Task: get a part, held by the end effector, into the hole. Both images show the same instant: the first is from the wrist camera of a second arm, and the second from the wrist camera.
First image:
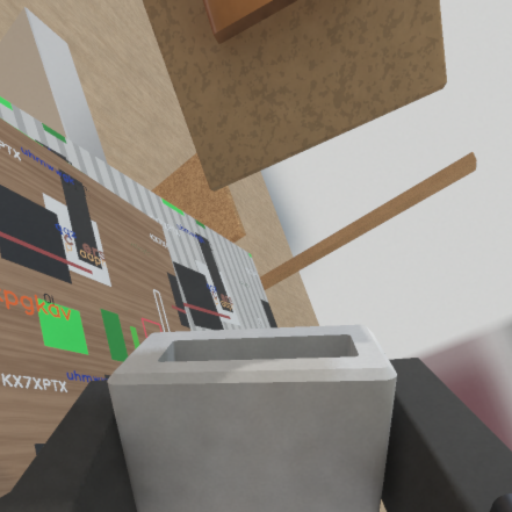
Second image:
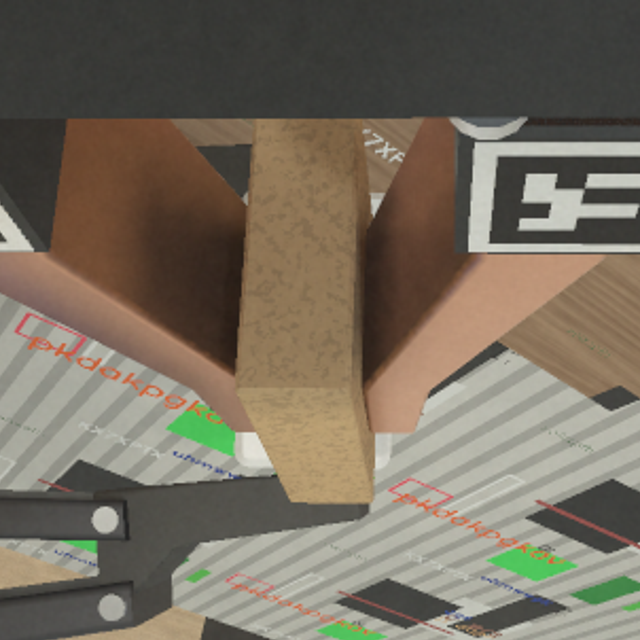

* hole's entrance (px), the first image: (256, 347)
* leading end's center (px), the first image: (316, 144)
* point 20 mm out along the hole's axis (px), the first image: (251, 227)
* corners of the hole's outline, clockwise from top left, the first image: (173, 340), (350, 334), (359, 356), (156, 362)
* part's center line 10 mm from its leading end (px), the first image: (298, 65)
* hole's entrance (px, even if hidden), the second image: (311, 336)
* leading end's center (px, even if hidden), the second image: (336, 387)
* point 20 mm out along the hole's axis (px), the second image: (307, 322)
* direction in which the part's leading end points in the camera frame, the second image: [0.04, 0.33, 0.94]
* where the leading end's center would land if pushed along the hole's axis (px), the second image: (337, 397)
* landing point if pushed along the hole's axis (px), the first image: (312, 338)

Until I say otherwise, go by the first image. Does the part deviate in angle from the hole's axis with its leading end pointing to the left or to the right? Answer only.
right

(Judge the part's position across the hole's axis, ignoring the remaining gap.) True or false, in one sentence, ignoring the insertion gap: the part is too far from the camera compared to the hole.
True, it is too far from the camera.

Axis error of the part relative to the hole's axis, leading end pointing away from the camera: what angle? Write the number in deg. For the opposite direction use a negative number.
5

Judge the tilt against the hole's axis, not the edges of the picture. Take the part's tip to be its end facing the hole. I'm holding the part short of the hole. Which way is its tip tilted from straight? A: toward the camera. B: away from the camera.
B

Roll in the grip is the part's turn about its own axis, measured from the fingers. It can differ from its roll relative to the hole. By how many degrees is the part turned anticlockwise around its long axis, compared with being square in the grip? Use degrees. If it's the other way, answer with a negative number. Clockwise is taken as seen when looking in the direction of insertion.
0

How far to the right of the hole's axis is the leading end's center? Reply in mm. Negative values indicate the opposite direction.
10.2

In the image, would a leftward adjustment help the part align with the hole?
Yes

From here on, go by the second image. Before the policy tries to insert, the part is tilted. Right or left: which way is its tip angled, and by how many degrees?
Right, 4 degrees
